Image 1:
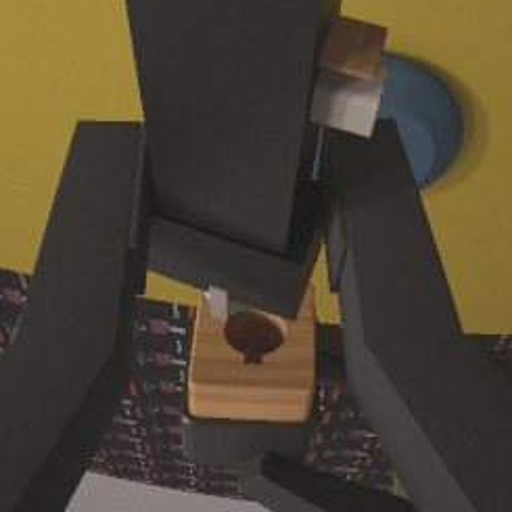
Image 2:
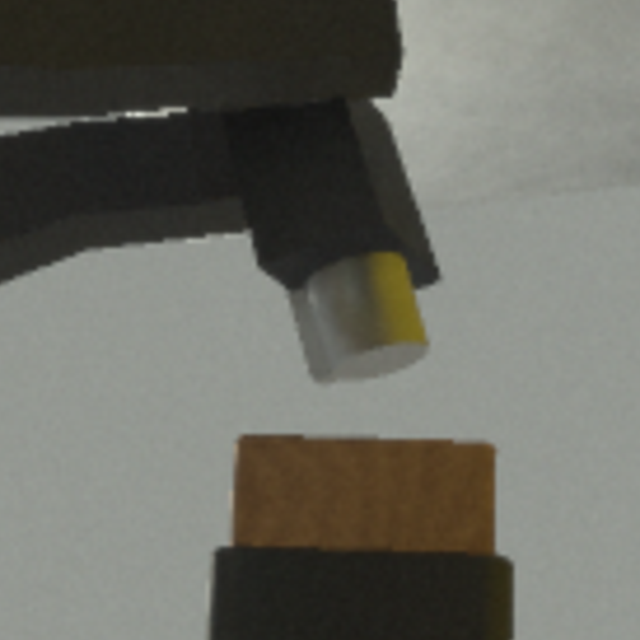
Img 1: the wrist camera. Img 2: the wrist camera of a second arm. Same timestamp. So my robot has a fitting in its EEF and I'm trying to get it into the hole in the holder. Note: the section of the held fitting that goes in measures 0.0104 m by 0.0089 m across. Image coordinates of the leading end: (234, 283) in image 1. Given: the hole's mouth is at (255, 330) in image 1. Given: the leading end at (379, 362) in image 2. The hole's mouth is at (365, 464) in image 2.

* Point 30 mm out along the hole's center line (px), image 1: (265, 183)
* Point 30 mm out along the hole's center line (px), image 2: (374, 128)
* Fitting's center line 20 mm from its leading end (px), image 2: (319, 152)
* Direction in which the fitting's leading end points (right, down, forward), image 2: [0.25, 0.93, -0.27]
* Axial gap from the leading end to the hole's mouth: 9.8 mm
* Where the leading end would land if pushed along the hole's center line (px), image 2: (376, 474)
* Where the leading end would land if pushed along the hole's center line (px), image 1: (233, 324)

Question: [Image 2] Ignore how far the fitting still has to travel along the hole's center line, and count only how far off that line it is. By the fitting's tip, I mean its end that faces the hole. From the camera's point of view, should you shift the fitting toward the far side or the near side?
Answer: The near side

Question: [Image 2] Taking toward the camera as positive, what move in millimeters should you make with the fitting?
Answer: 3.2 mm

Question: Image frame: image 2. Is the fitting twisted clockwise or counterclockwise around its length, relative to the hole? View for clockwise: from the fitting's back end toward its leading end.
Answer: Clockwise

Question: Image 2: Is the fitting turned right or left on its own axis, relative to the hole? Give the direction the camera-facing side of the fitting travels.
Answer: Left

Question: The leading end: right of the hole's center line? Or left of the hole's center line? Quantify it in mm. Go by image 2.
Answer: Right, 1.0 mm

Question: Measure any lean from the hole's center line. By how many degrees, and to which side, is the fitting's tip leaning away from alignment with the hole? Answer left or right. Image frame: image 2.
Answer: 17 degrees, right

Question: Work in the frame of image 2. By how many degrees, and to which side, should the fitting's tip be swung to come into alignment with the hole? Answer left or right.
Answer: 17 degrees, left
